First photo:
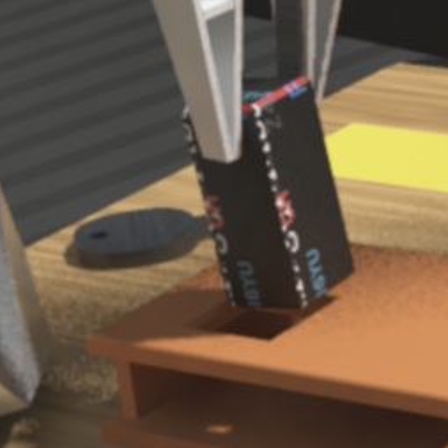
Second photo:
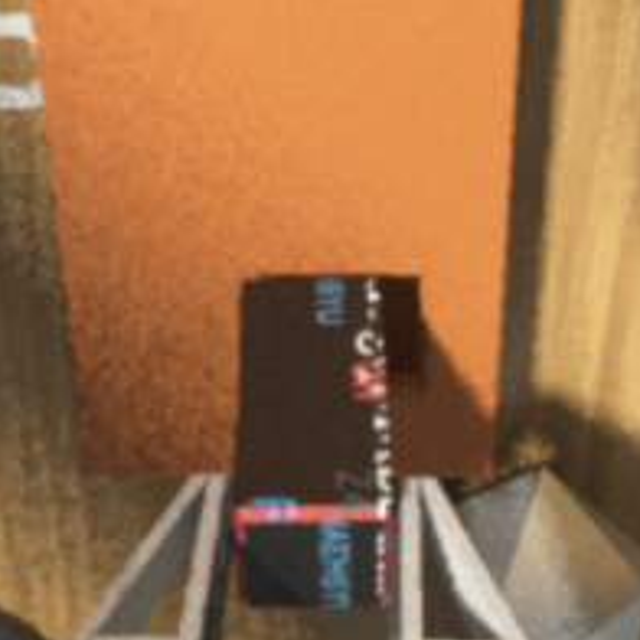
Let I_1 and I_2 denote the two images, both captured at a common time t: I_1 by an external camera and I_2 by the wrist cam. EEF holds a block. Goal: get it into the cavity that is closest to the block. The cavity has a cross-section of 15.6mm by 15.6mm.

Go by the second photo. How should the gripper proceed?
Swing the block's tail end 6 degrees towards the camera, pivoting on its tip. Move the block 0.0047 m right and 0.0039 m away from the camera. Then guide it straight in.
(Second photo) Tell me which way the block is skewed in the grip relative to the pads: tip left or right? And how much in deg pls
left, 3 degrees
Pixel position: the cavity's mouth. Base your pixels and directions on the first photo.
[258, 313]
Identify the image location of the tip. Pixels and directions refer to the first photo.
[293, 292]
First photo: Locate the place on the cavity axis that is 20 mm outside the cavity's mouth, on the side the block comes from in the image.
[242, 195]
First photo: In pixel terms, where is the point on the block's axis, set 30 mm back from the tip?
[250, 114]
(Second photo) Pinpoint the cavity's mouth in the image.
[352, 337]
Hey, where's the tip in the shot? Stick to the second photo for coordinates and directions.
[310, 322]
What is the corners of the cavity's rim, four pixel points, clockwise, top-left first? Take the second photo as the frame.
[282, 281], [421, 281], [418, 390], [285, 390]
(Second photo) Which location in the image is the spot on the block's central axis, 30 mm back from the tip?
[313, 532]
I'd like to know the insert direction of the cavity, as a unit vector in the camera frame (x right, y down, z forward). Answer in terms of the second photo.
[0.00, -0.55, 0.84]
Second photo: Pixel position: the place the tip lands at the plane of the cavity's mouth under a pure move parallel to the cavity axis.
[311, 309]
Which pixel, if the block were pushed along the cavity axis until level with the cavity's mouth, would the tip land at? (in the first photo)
[295, 306]
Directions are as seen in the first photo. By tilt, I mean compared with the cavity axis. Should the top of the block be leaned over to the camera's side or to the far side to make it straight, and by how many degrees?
To the camera's side, 3 degrees.
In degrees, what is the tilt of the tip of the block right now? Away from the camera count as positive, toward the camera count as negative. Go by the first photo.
-3°
